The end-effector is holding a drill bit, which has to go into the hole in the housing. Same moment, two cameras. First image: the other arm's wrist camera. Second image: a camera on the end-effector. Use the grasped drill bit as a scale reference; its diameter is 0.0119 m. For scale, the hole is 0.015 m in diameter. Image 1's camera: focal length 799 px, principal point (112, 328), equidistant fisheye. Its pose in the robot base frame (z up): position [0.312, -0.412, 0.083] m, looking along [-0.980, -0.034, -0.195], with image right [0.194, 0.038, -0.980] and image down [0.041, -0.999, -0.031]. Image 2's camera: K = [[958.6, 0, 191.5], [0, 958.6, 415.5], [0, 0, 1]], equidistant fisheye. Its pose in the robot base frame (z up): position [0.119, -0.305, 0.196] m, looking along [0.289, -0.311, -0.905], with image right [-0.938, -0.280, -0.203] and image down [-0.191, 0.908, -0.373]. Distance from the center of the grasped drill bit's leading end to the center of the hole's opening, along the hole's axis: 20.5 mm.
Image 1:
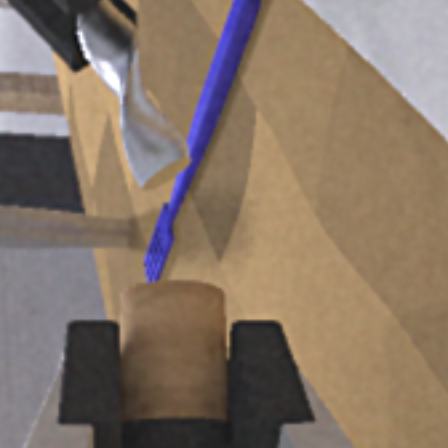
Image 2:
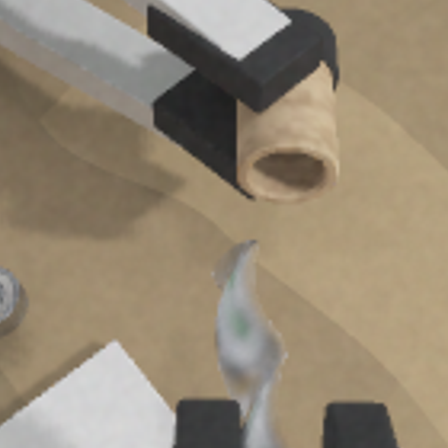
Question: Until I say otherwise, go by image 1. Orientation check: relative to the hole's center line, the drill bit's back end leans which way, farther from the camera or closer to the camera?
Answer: Farther
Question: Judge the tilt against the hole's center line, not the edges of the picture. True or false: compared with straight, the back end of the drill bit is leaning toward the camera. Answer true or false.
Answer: false
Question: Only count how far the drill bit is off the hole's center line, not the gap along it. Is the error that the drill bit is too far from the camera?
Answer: No
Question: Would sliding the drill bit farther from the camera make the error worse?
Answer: No
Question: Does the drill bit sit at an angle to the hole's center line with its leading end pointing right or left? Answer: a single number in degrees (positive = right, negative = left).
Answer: 18
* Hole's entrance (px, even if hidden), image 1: (172, 294)
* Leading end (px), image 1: (166, 174)
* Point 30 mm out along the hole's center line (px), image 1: (168, 153)
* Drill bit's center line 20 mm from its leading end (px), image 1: (132, 93)
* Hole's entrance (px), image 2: (287, 176)
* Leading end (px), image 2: (235, 259)
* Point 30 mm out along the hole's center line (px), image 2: (291, 309)
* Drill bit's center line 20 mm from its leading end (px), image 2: (248, 337)
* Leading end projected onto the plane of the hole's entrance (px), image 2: (235, 170)
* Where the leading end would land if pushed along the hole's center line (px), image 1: (168, 278)
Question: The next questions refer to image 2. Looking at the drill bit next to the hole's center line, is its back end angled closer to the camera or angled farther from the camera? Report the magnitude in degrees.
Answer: 17° closer
